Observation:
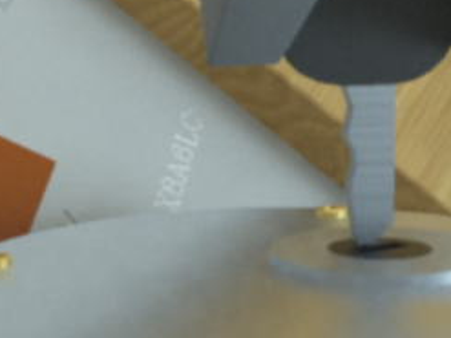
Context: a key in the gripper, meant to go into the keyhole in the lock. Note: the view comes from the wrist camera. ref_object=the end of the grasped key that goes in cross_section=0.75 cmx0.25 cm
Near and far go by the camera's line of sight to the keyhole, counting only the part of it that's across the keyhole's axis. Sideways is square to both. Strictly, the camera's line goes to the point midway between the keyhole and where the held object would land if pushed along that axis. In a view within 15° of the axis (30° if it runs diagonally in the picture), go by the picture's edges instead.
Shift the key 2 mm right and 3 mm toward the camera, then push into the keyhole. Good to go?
No. Tilt the key's rear end 2° left, pivoting on its tip. Roll it 20° counterclockwise, as seen from its rear end. Then make that move, and slide it straight in.
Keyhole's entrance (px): [378, 248]
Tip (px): [363, 242]
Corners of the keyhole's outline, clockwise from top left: [346, 250], [394, 242], [411, 246], [362, 254]
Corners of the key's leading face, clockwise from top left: [351, 240], [367, 239], [374, 243], [358, 244]
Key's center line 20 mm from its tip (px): [364, 100]
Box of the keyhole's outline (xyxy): [346, 242, 411, 254]
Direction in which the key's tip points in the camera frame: [0.03, 0.99, 0.11]
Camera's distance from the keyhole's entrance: 13.7 cm

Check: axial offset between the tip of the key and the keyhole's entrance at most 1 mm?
Yes
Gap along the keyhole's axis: 0 mm
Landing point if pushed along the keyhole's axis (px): [363, 243]
